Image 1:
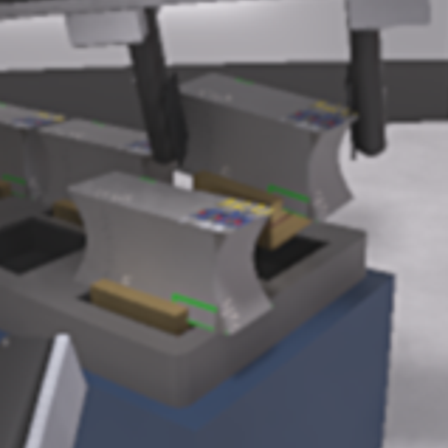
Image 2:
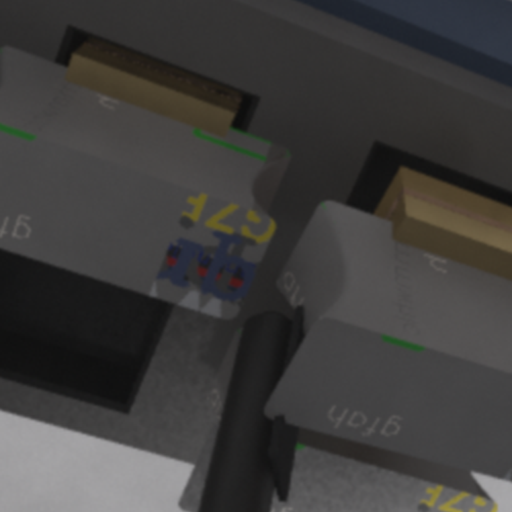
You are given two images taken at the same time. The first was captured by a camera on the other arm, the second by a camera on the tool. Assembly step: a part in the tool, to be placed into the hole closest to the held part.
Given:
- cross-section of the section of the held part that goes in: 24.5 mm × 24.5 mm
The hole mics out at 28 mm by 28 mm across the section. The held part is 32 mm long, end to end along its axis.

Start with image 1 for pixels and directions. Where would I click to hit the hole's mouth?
x=251, y=248
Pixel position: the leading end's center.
x=260, y=217
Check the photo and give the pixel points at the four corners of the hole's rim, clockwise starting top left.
x=174, y=252, x=238, y=221, x=326, y=242, x=267, y=279
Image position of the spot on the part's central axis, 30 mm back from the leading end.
x=262, y=108
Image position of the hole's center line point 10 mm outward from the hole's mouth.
x=251, y=211
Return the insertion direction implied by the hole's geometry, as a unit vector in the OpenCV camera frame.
[-0.03, 0.97, 0.23]
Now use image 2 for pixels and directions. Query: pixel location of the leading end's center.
x=435, y=248
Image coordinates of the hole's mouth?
x=422, y=247
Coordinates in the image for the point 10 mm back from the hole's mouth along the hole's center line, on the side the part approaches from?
x=426, y=281
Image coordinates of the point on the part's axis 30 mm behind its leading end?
x=458, y=402
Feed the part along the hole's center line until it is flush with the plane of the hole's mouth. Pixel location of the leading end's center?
x=432, y=226
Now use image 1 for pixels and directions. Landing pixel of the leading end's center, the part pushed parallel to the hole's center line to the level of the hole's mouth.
x=260, y=242
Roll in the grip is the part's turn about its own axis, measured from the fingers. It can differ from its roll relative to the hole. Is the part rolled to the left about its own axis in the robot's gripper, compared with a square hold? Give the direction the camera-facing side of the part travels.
Yes
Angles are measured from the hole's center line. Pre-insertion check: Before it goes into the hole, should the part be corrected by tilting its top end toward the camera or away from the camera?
Its top end should be tilted 8° away from the camera.
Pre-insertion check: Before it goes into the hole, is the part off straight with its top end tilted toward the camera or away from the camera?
Its top end is tilted 8° toward the camera.
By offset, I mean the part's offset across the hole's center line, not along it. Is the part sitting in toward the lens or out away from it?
out
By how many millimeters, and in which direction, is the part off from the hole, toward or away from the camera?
3.6 mm away from the camera
